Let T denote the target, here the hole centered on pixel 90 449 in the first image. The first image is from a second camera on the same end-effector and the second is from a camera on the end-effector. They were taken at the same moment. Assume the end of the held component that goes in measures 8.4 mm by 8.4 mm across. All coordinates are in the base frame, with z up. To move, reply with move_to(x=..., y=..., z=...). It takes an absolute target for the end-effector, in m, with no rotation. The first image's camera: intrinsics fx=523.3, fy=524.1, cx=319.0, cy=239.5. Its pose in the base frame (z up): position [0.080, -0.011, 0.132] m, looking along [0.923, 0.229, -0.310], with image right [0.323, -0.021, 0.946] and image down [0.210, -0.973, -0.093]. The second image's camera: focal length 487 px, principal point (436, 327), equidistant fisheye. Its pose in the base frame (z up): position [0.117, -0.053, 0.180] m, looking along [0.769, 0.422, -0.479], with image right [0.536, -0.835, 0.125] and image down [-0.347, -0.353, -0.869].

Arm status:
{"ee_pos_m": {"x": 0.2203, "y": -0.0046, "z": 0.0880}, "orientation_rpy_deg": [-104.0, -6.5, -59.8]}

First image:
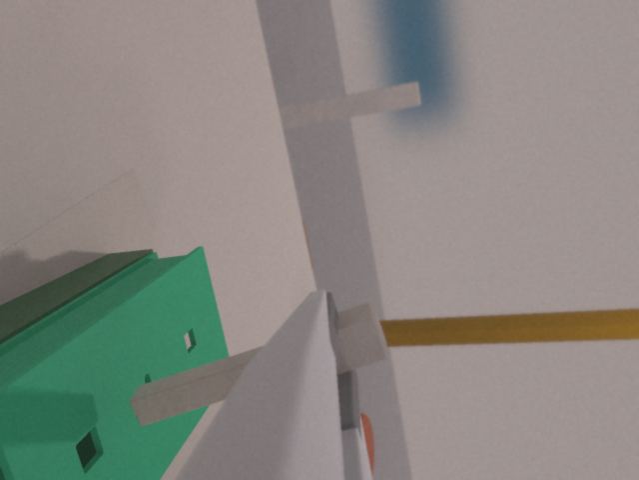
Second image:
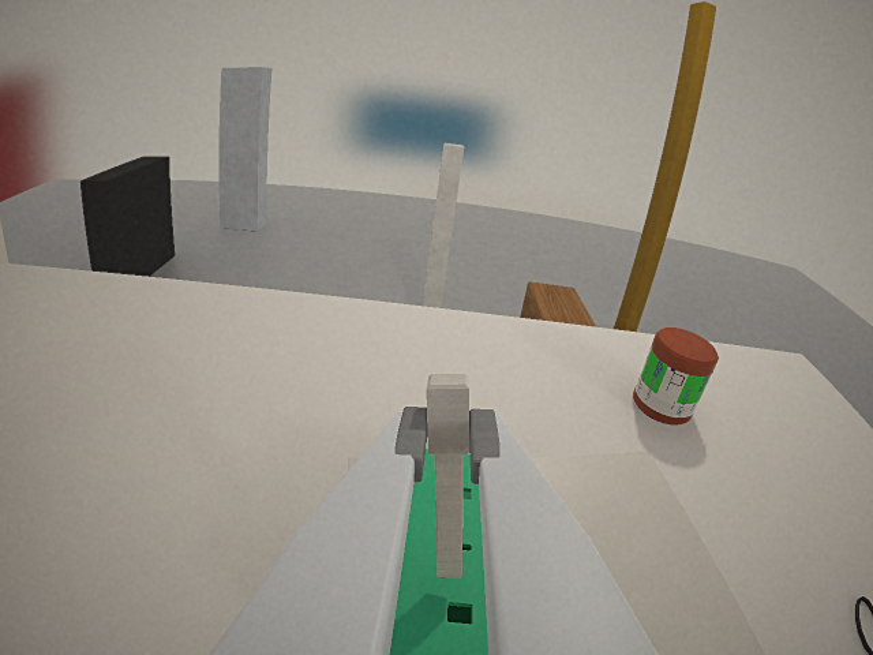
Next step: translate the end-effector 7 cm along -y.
move_to(x=0.2203, y=-0.0746, z=0.0880)
